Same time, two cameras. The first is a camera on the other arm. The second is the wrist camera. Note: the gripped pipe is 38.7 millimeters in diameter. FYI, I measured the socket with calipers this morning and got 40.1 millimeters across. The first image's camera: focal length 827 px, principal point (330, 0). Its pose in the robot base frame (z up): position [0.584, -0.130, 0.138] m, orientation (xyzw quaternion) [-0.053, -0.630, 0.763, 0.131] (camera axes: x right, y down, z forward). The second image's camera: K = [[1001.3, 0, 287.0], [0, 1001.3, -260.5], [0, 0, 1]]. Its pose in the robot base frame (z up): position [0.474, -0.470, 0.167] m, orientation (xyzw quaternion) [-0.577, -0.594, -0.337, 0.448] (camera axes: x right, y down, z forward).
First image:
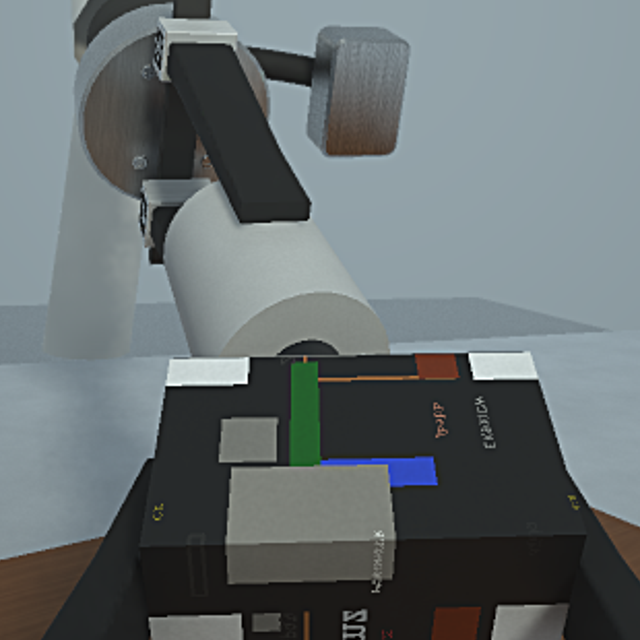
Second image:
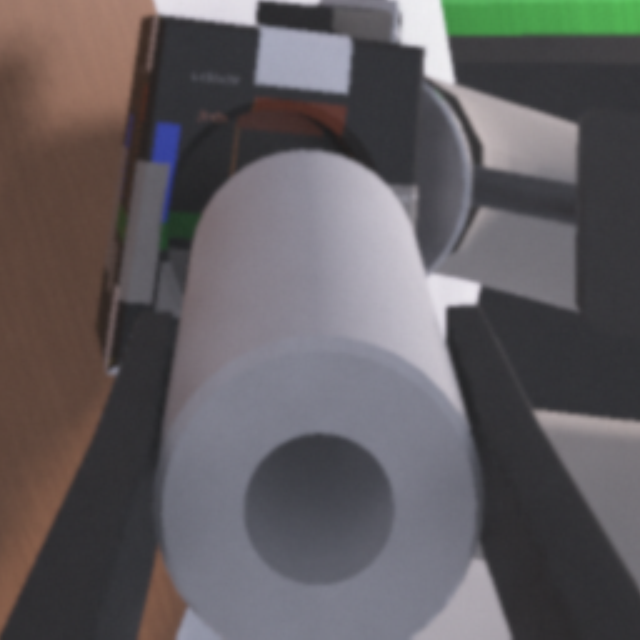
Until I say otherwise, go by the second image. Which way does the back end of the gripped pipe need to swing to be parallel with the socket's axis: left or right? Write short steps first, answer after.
Leading end at (304, 264)
50 mm back along its center line: (317, 477)
If it were straight, that would be at (409, 347)
The difference has a component of 86.2 px left
At about 7.82 px/mm, that's 86.2 / 7.82 = 11.0 mm
Its back end leans asin(11.0 / 50) = 13° that way, so its leading end points right
Answer: right
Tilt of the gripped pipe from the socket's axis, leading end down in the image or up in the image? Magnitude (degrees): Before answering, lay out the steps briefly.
Leading end at (304, 264)
50 mm back along its center line: (317, 477)
If it were straight, that would be at (409, 347)
The difference has a component of 130.9 px down in the image
At about 9.41 px/mm, that's 130.9 / 9.41 = 13.9 mm
Its back end leans asin(13.9 / 50) = 16° that way, so its leading end points up in the image
Answer: 16 deg up
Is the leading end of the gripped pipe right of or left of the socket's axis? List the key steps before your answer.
Leading end at (304, 264), socket at (275, 224)
Gap along the axis ≈ 15.9 mm
Pushed straight in, it lands at (282, 246)
Its miss has a component of 6.5 px right
Scale that way ≈ 5.24 px/mm
Offset = 6.5 / 5.24 = 1.2 mm
Answer: right
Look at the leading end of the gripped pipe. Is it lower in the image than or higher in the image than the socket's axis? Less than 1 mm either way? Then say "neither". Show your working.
Leading end at (304, 264), socket at (275, 224)
Gap along the axis ≈ 15.9 mm
Pushed straight in, it lands at (282, 246)
Its miss has a component of 22.4 px down in the image
Scale that way ≈ 5.93 px/mm
Offset = 22.4 / 5.93 = 3.8 mm
Answer: lower
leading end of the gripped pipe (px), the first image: (302, 378)
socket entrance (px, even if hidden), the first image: (322, 457)
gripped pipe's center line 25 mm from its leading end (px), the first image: (268, 307)
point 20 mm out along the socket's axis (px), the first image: (319, 367)
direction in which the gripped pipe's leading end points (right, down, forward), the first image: [0.34, 0.24, -0.91]
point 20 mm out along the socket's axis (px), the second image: (303, 244)
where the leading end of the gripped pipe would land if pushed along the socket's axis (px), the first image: (302, 452)
